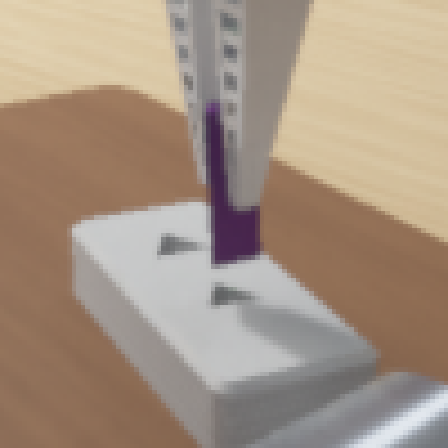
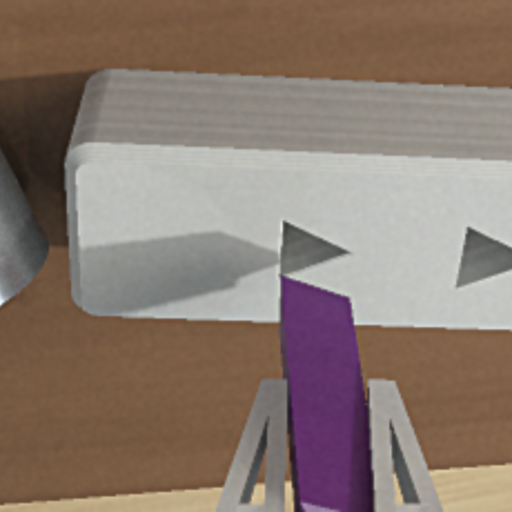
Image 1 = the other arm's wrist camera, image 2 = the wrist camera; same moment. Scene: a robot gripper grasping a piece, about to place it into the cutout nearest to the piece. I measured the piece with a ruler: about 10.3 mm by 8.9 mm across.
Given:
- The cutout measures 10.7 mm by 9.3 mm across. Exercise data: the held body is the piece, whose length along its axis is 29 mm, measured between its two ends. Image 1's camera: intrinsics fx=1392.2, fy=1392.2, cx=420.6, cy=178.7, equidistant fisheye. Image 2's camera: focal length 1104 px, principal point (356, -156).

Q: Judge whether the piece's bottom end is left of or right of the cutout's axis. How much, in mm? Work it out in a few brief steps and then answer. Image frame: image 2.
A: Leading end at (303, 297), cutout at (304, 251)
Gap along the axis ≈ 7.1 mm
Pushed straight in, it lands at (303, 252)
Its miss has a component of 0.5 px left
Scale that way ≈ 7.61 px/mm
Offset = 0.5 / 7.61 = 0.1 mm
Answer: Left, 0.1 mm
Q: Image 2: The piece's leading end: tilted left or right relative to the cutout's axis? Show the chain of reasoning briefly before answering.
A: Leading end at (303, 297)
20 mm back along its center line: (319, 449)
If it were straight, that would be at (300, 450)
The difference has a component of 18.7 px right
At about 9.09 px/mm, that's 18.7 / 9.09 = 2.1 mm
Its tail end leans asin(2.1 / 20) = 6° that way, so its leading end points left
Answer: Left
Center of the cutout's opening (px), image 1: (228, 295)
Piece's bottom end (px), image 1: (229, 260)
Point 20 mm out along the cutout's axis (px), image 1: (229, 194)
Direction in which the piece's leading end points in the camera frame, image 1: [0.00, 0.96, 0.28]
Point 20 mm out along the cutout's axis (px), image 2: (302, 390)
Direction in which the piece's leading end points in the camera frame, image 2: [-0.13, -0.48, 0.86]
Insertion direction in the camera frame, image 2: [-0.03, -0.48, 0.88]
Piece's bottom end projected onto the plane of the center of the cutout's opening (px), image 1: (229, 295)
